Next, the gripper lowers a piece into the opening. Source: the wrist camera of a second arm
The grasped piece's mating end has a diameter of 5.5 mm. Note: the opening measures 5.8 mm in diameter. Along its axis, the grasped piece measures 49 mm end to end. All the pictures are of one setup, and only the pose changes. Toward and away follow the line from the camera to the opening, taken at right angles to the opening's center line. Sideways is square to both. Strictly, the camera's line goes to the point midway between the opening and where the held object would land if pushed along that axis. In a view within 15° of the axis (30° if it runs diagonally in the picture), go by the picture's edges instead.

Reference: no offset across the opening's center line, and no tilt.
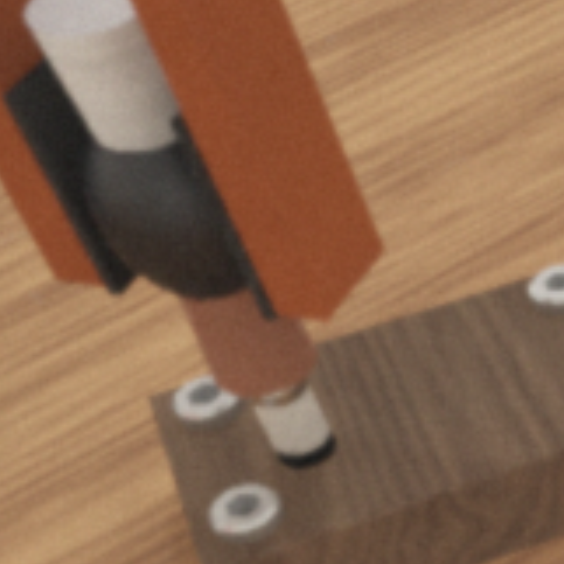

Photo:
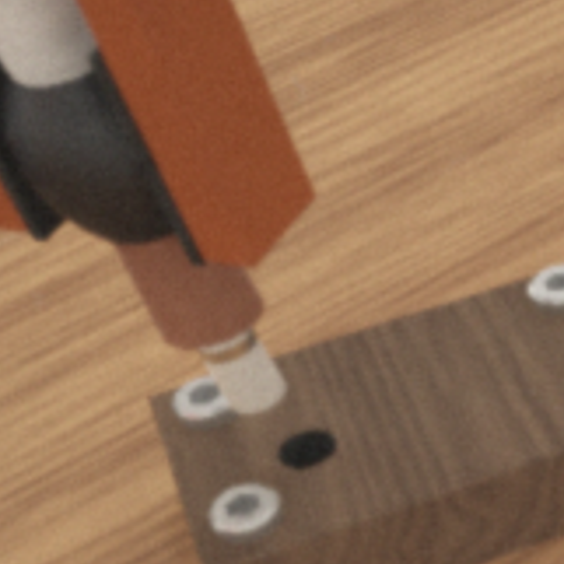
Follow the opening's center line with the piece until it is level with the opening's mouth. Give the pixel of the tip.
(285, 450)
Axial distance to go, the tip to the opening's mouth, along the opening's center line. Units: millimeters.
7.3 mm

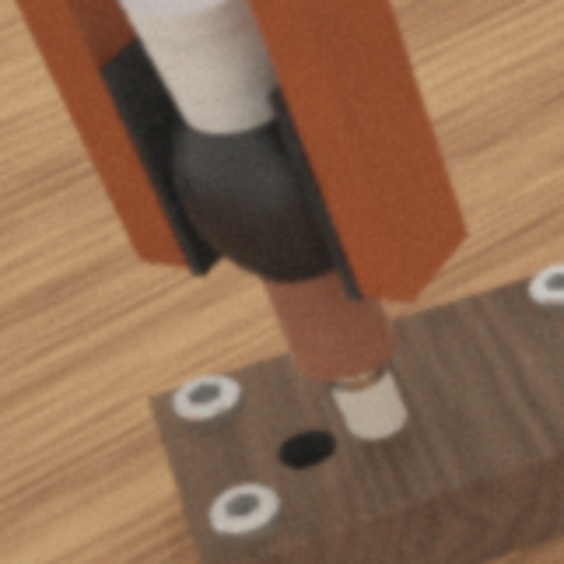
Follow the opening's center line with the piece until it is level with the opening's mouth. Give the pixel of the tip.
(387, 442)
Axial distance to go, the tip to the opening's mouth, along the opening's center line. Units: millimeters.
2.9 mm

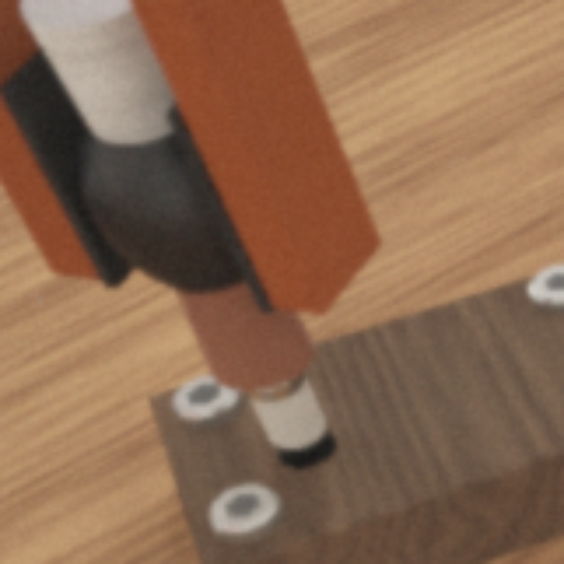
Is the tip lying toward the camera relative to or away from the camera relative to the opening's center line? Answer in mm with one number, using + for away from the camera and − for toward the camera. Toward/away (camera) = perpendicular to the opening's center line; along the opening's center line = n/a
0.0
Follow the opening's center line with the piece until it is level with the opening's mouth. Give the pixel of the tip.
(307, 448)
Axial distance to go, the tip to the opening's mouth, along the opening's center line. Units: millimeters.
2.4 mm

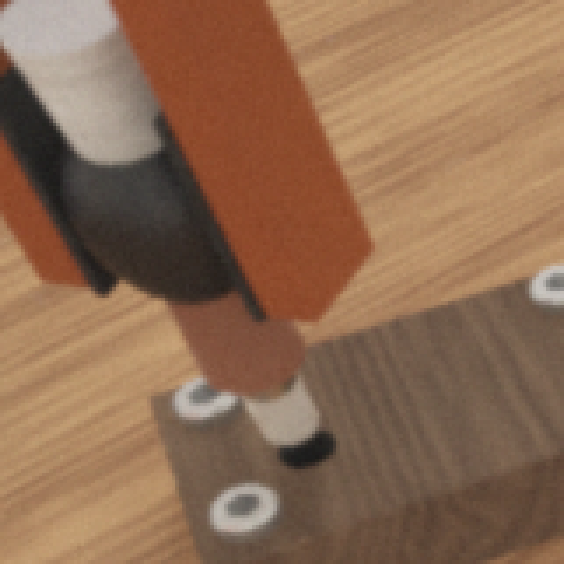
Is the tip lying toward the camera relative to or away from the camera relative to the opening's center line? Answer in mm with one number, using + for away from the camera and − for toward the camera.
-1.2
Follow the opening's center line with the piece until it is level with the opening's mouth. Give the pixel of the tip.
(307, 457)
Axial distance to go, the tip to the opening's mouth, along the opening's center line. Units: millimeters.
4.3 mm

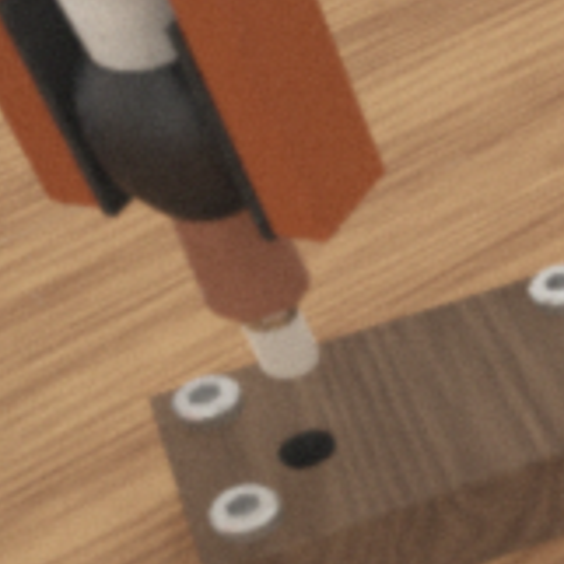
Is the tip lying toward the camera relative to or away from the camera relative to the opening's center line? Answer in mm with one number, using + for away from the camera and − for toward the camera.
2.3
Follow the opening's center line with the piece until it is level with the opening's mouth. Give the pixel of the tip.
(323, 428)
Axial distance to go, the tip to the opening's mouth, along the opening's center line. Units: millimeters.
9.1 mm

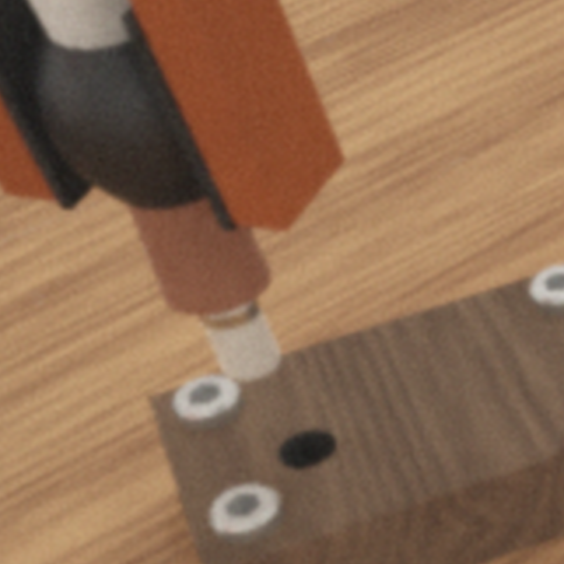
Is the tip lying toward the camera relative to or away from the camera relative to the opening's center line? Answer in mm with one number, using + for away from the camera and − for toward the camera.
2.3
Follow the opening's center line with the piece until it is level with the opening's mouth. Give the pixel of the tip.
(290, 439)
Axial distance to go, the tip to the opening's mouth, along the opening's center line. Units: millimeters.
10.3 mm
